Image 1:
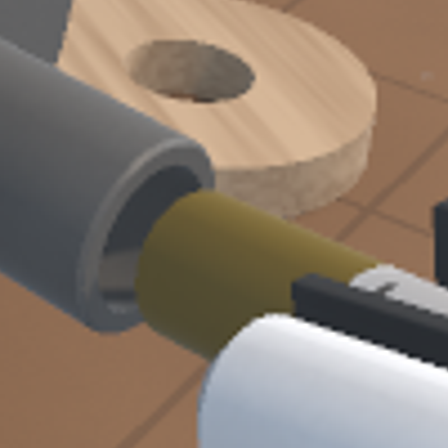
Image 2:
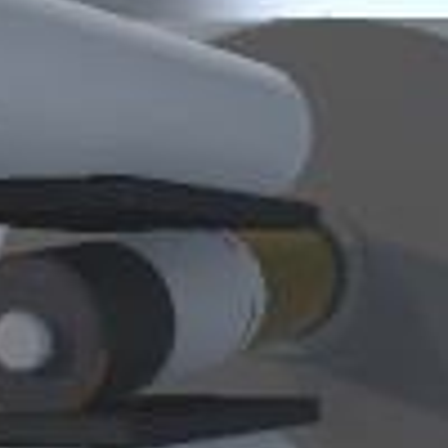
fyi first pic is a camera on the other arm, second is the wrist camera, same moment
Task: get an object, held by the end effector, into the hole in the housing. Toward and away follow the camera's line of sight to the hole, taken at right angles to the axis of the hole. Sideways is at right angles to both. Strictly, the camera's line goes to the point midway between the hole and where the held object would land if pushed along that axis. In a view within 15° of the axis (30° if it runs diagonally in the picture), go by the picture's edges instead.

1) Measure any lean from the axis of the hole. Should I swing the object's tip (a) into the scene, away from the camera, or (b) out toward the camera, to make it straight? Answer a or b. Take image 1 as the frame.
b
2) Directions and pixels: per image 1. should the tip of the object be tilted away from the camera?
no
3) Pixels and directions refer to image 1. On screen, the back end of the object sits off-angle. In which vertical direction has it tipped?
Up
